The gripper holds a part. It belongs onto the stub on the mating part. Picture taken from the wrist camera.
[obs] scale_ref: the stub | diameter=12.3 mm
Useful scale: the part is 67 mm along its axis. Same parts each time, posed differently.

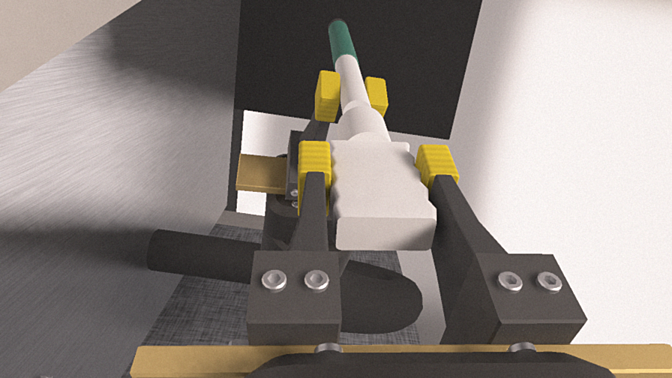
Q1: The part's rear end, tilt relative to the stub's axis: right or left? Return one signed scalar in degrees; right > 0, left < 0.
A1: 0

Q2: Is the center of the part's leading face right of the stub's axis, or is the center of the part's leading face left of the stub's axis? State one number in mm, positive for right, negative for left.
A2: 0.0
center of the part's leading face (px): (360,128)
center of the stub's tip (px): (357,113)
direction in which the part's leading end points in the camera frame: [-0.05, -0.53, 0.85]

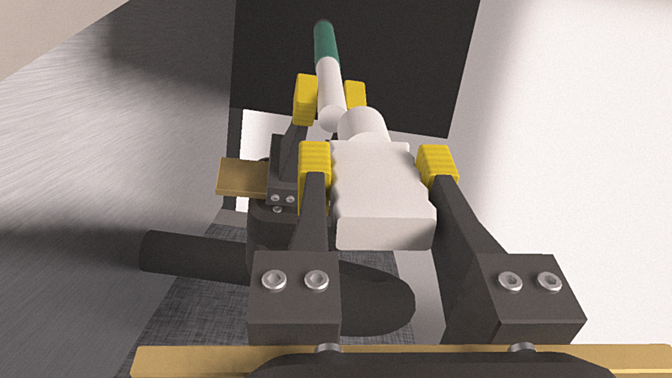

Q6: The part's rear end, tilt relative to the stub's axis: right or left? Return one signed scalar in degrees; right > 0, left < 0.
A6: 0

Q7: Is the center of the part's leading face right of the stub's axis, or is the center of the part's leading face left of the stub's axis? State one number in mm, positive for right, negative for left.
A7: +10.3
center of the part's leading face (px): (360,128)
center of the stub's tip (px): (333,118)
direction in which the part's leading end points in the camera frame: [-0.05, -0.53, 0.85]

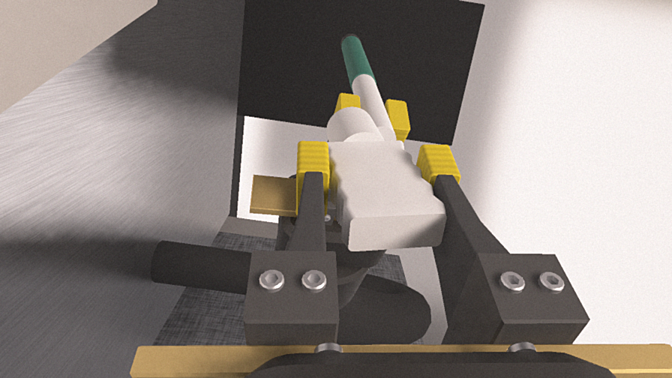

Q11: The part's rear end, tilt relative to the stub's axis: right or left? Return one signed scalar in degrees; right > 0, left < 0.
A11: +6

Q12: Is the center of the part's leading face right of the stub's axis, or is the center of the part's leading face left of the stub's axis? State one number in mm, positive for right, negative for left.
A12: -10.7
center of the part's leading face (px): (350,129)
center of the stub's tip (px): (380,140)
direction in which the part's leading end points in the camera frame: [-0.16, -0.52, 0.84]

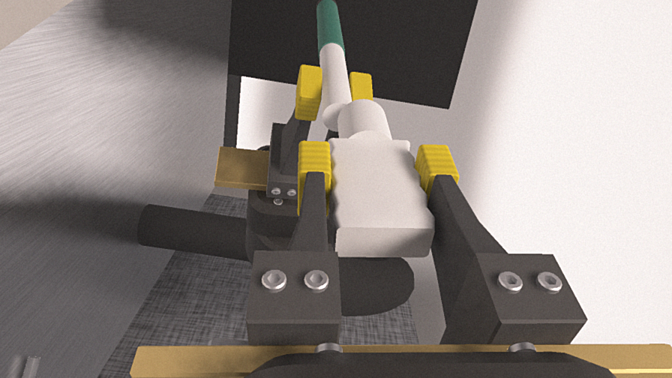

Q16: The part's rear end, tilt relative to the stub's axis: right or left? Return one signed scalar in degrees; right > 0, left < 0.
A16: 0

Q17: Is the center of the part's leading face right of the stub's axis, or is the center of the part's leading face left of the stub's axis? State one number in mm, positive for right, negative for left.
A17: +8.7
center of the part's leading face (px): (361,120)
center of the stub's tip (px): (338,117)
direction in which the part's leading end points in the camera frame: [-0.04, -0.61, 0.79]
